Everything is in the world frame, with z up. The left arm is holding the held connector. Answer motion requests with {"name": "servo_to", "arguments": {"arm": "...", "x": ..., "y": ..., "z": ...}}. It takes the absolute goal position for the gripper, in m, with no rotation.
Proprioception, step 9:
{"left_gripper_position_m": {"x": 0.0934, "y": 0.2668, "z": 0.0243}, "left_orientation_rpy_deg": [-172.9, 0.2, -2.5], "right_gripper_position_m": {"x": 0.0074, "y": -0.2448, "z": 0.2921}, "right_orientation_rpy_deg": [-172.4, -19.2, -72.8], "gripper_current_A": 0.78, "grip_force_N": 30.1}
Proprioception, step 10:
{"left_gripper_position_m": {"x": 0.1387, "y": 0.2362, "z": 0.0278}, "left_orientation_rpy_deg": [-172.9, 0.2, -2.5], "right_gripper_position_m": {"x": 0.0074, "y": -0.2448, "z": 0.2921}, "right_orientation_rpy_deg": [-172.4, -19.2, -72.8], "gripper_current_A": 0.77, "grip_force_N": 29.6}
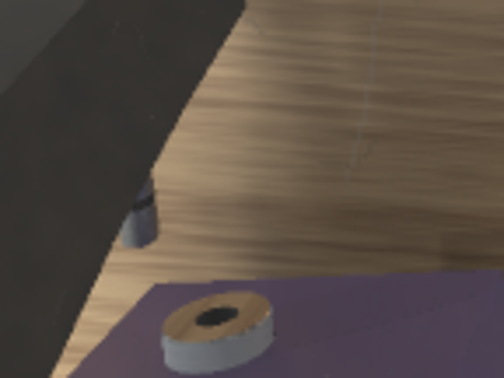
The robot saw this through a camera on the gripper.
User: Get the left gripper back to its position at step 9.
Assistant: {"name": "servo_to", "arguments": {"arm": "left", "x": 0.0934, "y": 0.2668, "z": 0.0243}}
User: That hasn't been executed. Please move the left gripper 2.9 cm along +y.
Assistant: {"name": "servo_to", "arguments": {"arm": "left", "x": 0.1387, "y": 0.2652, "z": 0.0278}}
